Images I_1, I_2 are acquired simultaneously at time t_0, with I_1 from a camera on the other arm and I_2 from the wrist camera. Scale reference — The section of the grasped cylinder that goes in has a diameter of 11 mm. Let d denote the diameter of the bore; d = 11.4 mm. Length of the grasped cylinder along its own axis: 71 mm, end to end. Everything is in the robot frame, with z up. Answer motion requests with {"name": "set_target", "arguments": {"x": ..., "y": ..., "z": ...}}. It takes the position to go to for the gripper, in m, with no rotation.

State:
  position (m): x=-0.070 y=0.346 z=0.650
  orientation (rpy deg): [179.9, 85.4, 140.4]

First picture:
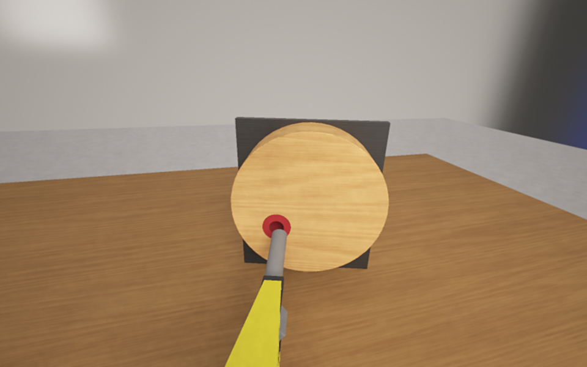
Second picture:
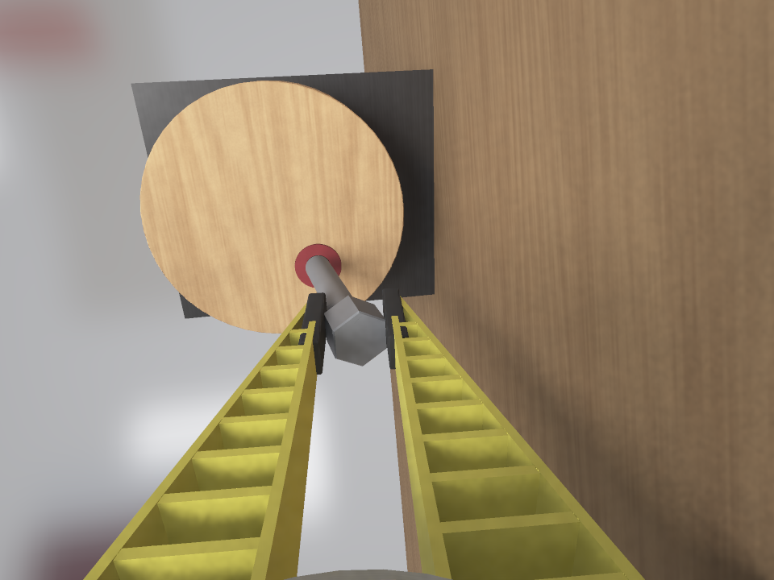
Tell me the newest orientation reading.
[179.9, 85.4, 140.4]
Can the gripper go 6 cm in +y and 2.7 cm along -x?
{"name": "set_target", "arguments": {"x": -0.097, "y": 0.406, "z": 0.650}}
